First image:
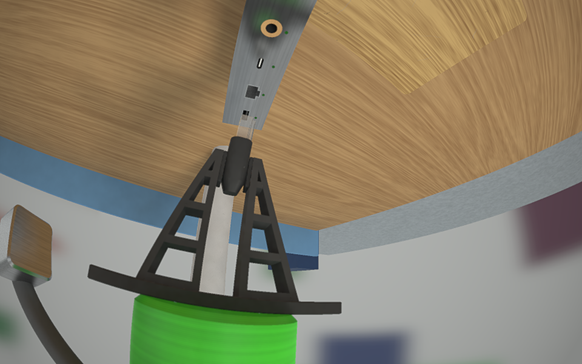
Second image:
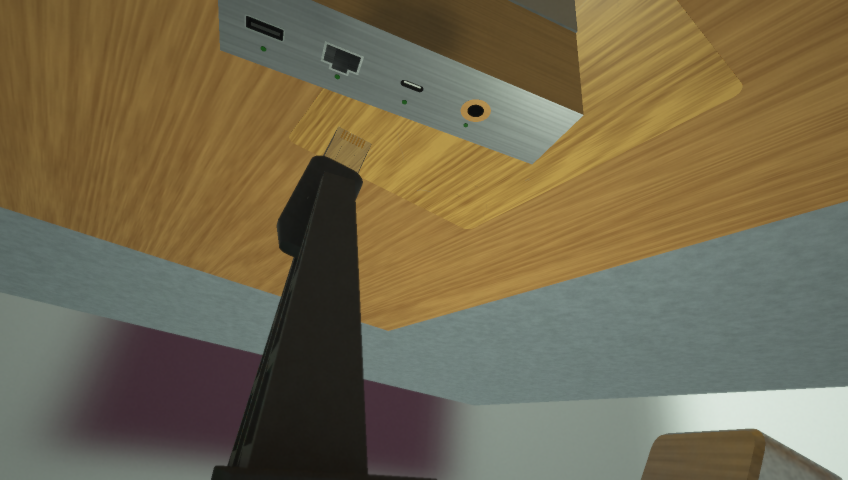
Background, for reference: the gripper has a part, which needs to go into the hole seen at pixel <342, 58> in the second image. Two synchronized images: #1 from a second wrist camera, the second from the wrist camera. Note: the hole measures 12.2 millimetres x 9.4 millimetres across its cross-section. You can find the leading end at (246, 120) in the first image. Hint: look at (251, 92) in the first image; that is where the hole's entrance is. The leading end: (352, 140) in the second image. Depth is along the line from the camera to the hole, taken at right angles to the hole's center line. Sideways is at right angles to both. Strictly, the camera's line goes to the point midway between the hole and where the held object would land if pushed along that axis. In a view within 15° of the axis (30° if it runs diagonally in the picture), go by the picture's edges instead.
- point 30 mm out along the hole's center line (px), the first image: (245, 124)
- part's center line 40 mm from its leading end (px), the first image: (231, 185)
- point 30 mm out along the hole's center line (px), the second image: (324, 121)
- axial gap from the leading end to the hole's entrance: 34.3 mm
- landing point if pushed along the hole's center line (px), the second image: (369, 68)
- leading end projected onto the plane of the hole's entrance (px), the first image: (253, 81)
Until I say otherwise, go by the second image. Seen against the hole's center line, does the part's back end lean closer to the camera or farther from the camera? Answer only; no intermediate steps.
closer
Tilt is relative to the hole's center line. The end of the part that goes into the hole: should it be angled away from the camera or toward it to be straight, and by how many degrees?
Toward the camera, 3°
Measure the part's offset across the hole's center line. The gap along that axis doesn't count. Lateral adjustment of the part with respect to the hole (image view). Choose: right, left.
Left
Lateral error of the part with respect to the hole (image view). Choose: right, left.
Right
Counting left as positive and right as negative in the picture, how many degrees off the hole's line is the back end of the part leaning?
9°
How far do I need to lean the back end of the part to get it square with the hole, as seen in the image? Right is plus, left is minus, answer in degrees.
9°
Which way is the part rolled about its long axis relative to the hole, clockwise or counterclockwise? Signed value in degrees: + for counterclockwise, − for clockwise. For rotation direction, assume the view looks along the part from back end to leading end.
-3
